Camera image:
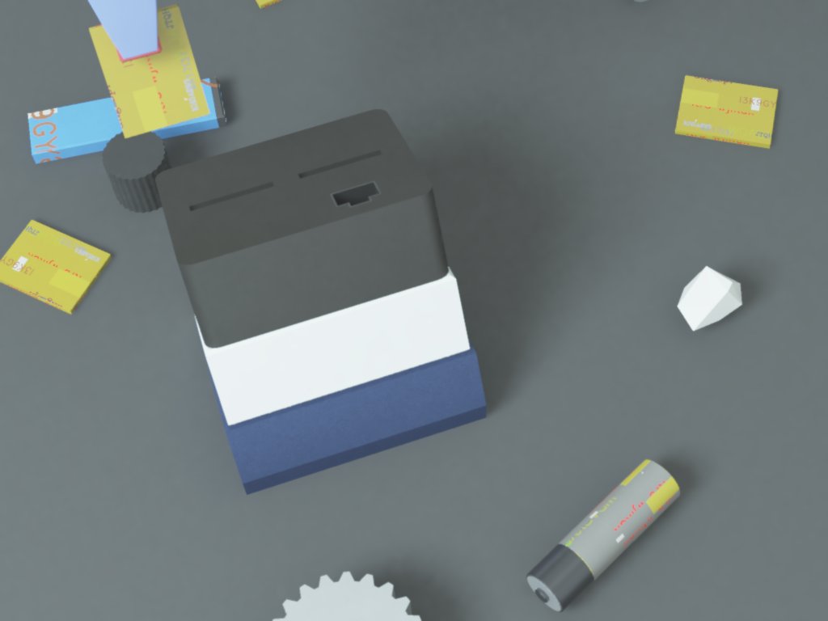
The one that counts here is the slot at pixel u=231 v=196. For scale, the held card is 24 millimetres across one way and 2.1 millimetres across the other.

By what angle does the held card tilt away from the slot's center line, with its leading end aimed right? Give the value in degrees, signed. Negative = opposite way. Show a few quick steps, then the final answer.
Leading end at (167, 125)
20 mm back along its center line: (146, 58)
If it were straight, that would be at (146, 59)
The difference has a component of 0.0 px left
At about 3.78 px/mm, that's 0.0 / 3.78 = 0.0 mm
Its back end leans asin(0.0 / 20) = 0° that way
Answer: 0
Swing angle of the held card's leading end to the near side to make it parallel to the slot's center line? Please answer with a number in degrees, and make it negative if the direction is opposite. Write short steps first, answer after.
If it were straight, the held card would be seen about 65° from end-on
It's seen about 66° from end-on
Its back end leans 66 - 65 = 1° to the far side, so its leading end points to the near side
Answer: -1
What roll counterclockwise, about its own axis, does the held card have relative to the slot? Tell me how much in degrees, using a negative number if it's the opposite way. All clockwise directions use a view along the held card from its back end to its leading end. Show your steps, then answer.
Across its leading end, its midline runs from (125, 137) to (209, 113)
Matched to the slot, that would run from (125, 137) to (209, 112)
So it's rolled about 0°
Answer: 0
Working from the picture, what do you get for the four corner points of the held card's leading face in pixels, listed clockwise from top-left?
(124, 135), (209, 111), (210, 114), (125, 138)
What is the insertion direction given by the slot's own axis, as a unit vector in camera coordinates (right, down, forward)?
[0.18, 0.80, 0.57]
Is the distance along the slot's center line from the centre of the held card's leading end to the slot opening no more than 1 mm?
no
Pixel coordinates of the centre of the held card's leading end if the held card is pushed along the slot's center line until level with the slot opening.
(192, 206)
